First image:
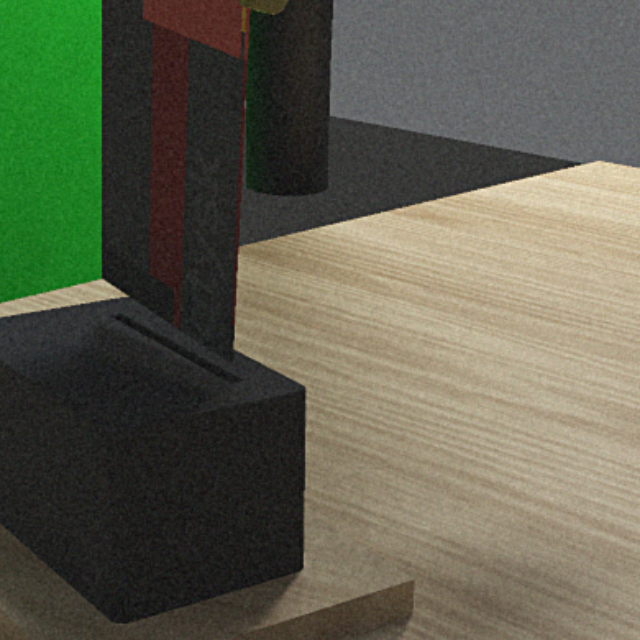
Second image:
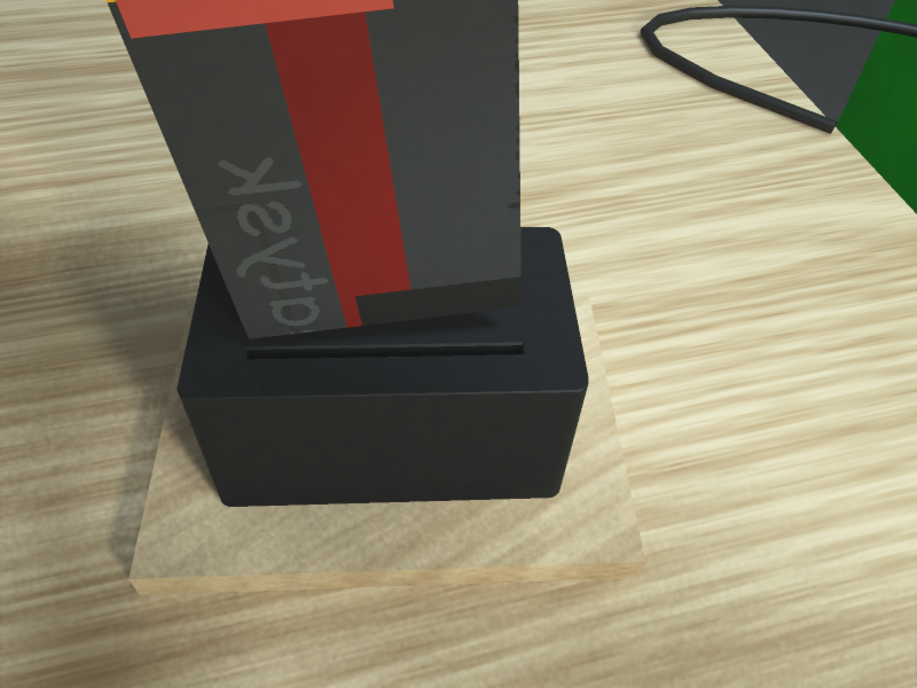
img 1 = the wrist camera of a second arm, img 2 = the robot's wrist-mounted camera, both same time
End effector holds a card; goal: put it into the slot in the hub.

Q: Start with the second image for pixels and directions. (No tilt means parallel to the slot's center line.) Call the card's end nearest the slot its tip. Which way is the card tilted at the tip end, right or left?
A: Right

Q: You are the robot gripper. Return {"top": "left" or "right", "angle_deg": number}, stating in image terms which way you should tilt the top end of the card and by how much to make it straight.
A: {"top": "right", "angle_deg": 6}

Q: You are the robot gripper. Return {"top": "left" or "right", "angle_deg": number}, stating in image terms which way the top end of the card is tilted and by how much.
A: {"top": "left", "angle_deg": 6}

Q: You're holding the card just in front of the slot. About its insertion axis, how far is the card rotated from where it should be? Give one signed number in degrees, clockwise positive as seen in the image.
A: -3°

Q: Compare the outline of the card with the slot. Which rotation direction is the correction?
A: Clockwise

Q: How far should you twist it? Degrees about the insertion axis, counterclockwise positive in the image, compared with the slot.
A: -3

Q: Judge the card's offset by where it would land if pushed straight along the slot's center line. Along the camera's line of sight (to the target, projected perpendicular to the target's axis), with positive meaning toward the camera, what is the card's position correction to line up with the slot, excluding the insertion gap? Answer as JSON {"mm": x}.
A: {"mm": 2}

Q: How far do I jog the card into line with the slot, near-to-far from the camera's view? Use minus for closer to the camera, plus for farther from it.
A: -2 mm

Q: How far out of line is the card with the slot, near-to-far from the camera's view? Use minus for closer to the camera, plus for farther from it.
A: +2 mm
